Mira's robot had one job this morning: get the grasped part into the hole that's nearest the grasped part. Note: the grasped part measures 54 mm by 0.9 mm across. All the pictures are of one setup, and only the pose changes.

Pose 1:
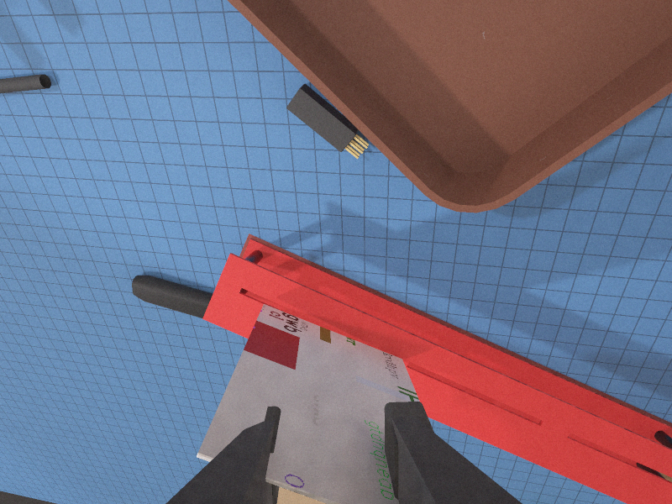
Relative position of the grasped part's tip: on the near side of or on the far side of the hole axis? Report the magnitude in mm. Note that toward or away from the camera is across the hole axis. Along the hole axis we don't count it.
Far side, 2.3 mm

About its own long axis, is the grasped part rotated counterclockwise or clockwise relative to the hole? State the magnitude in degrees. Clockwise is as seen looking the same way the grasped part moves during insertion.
Counterclockwise, 1°

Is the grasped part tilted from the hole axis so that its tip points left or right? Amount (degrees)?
Left, 3°

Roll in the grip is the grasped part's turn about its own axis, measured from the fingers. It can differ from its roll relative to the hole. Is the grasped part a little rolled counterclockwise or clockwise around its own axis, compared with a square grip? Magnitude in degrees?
Clockwise, 24°
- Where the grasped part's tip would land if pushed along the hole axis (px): [333, 331]

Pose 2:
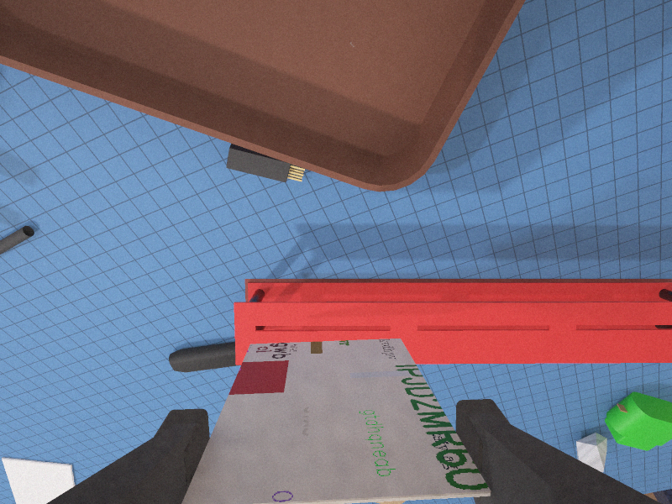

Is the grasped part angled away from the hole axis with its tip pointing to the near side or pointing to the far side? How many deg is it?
Far side, 2°

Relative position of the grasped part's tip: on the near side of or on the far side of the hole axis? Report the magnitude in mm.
Near side, 2.8 mm

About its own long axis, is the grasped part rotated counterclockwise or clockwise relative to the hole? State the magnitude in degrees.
Counterclockwise, 2°

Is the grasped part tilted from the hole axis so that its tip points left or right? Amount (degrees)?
Left, 1°

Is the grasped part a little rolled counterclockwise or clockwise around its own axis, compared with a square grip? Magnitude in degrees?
0°
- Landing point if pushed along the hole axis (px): [325, 321]

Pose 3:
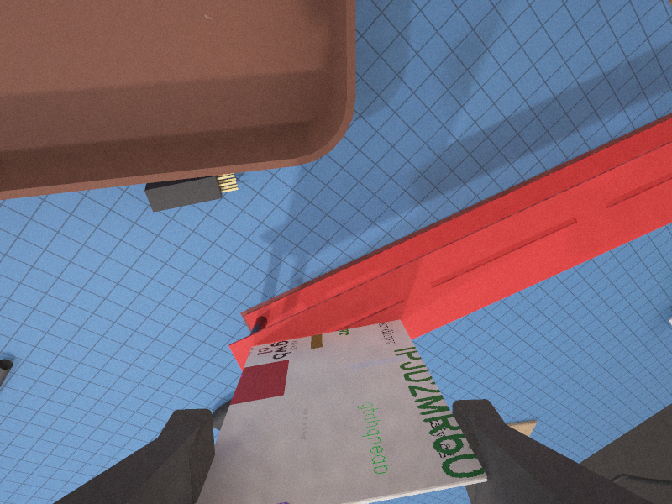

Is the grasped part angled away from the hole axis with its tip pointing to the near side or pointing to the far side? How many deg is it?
0°

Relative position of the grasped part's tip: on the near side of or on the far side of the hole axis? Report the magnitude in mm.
Far side, 1.0 mm

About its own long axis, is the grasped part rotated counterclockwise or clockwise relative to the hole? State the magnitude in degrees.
Clockwise, 15°

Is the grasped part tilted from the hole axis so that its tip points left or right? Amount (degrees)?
0°

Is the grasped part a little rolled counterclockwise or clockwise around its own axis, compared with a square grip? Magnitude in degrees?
Counterclockwise, 9°
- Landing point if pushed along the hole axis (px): [326, 333]

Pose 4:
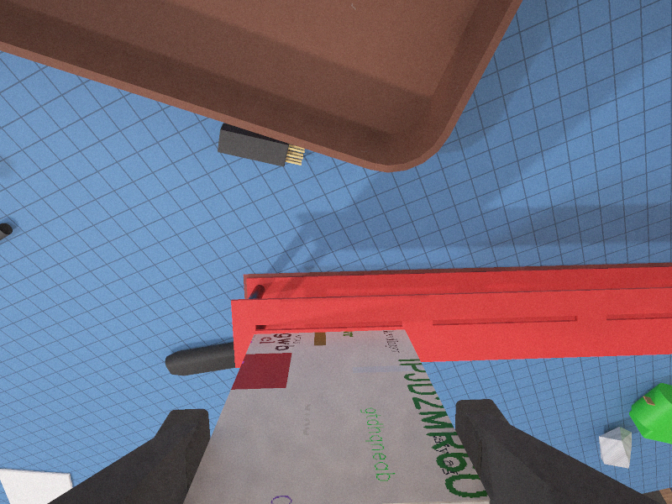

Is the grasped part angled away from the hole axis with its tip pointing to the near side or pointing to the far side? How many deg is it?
0°

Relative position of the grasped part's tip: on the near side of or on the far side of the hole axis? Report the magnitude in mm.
0.0 mm

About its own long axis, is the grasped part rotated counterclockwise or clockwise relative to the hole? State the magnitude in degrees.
0°

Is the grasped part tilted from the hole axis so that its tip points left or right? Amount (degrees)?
0°

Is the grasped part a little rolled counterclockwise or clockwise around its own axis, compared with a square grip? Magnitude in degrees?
0°
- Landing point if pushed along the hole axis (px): [329, 325]

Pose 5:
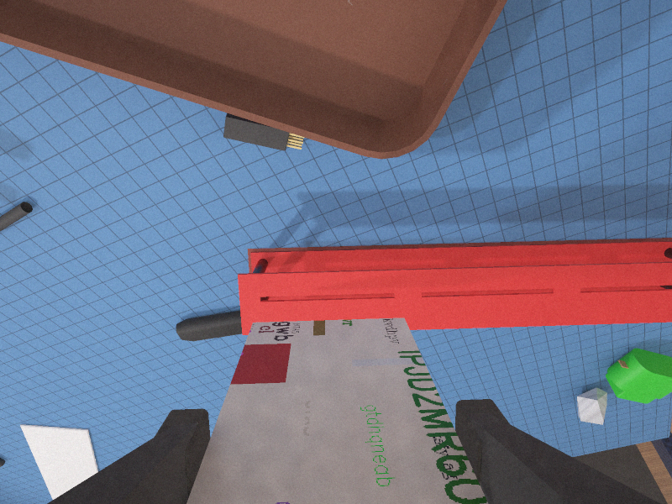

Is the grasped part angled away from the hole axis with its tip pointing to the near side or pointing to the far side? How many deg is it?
0°

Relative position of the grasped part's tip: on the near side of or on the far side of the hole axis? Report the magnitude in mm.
Near side, 0.6 mm

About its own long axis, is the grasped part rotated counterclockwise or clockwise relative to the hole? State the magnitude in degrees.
0°

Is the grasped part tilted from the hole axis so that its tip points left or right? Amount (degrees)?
0°

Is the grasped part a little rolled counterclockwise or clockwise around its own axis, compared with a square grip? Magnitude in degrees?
0°
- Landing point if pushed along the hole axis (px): [328, 296]

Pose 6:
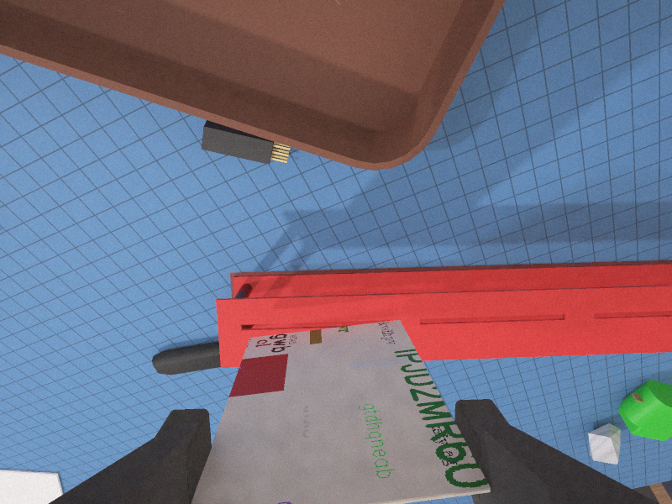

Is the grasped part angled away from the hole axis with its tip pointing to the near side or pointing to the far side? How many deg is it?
Near side, 1°

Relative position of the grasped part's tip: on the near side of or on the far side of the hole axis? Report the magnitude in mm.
Near side, 0.5 mm

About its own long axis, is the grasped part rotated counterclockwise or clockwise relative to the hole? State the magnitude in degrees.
Counterclockwise, 5°

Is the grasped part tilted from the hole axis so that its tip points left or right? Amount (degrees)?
Left, 1°

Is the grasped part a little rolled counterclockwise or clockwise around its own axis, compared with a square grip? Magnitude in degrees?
Counterclockwise, 5°
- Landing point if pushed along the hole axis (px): [325, 323]

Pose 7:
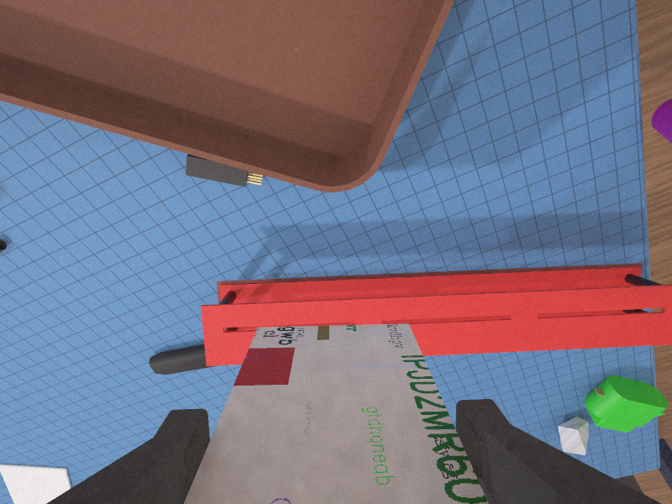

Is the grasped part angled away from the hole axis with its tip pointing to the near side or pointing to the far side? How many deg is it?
Near side, 2°

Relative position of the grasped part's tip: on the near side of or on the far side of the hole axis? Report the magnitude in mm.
Near side, 11.8 mm

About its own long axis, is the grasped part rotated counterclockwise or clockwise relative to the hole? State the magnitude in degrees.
Clockwise, 1°

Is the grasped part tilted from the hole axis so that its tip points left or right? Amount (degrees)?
Right, 1°

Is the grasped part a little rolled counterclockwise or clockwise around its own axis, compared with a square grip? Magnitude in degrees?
0°
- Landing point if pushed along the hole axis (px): [331, 303]
